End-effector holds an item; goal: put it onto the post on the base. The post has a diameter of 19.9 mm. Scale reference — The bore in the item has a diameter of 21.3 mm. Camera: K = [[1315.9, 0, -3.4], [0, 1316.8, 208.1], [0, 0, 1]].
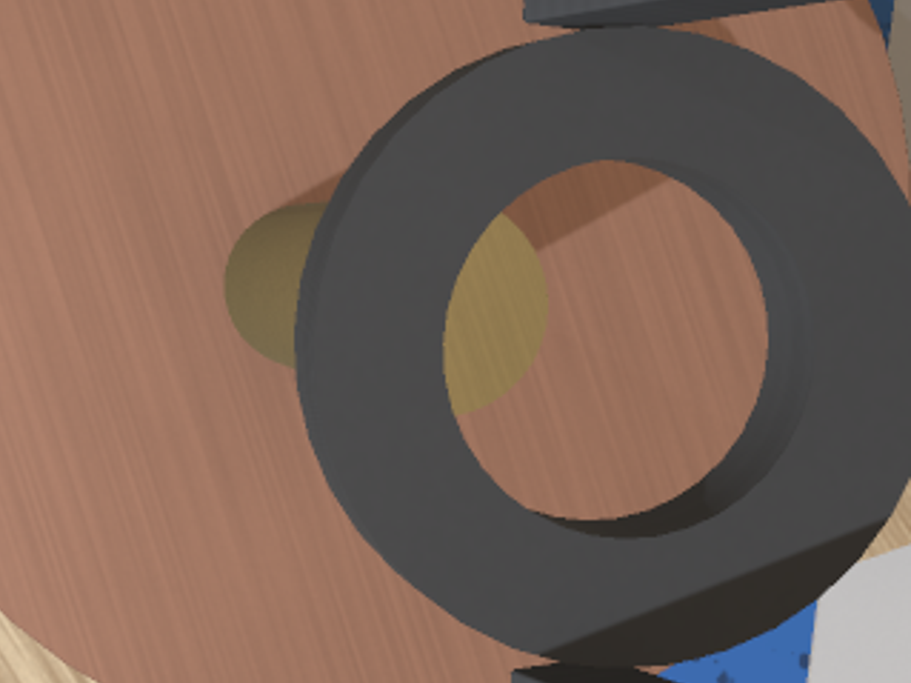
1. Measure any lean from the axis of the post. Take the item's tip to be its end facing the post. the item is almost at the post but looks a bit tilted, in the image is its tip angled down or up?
its tip is angled up.
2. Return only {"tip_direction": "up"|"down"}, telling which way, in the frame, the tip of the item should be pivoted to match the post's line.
{"tip_direction": "down"}
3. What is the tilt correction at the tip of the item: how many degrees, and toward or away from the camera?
2° away from the camera
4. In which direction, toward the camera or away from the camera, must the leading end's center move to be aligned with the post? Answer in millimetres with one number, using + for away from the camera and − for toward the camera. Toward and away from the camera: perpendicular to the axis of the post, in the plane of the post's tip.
4.5
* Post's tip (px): (436, 303)
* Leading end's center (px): (593, 339)
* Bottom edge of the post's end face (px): (421, 415)
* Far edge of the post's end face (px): (547, 320)
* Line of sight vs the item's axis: 28°
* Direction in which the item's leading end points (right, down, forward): [-0.05, -0.02, 1.00]
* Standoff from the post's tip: 38.2 mm
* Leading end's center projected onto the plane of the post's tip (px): (385, 306)
